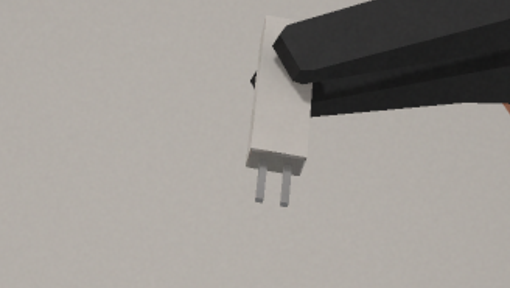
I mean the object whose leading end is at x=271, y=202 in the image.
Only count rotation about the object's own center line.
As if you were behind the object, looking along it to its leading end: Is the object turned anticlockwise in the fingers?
No
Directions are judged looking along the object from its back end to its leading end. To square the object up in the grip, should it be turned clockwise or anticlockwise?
Anticlockwise
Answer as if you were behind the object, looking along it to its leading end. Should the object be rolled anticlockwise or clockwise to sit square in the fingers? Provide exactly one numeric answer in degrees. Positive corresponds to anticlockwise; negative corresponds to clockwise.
13
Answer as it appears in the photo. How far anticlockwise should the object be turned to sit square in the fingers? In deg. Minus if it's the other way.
-13
